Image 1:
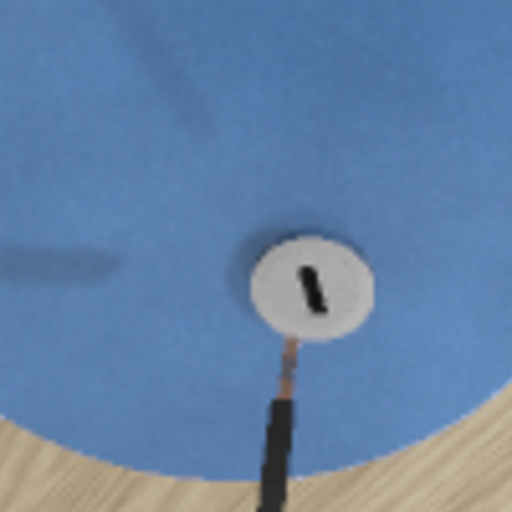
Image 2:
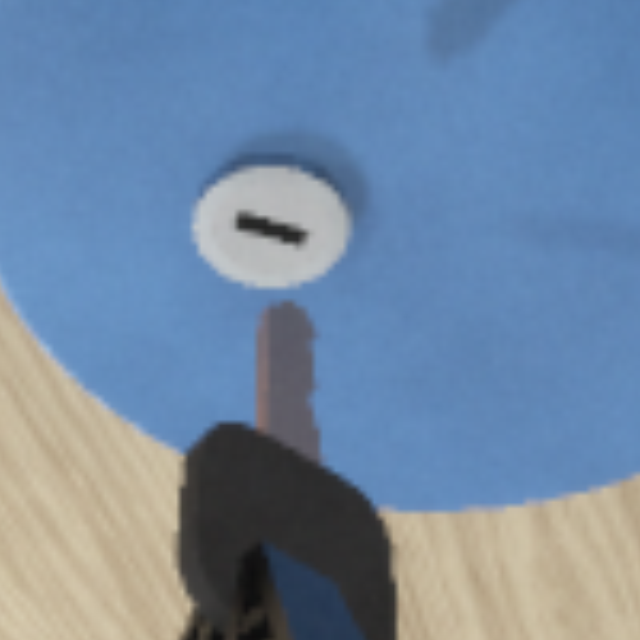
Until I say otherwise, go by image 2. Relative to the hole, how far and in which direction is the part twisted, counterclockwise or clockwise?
It's twisted 19° clockwise.

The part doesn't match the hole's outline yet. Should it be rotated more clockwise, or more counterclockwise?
It should be rotated more counterclockwise.

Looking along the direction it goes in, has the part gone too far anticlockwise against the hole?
No

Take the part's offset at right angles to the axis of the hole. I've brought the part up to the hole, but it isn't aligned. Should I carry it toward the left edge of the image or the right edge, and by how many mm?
The left edge, 2.6 mm

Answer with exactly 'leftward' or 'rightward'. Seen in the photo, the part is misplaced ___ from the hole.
rightward
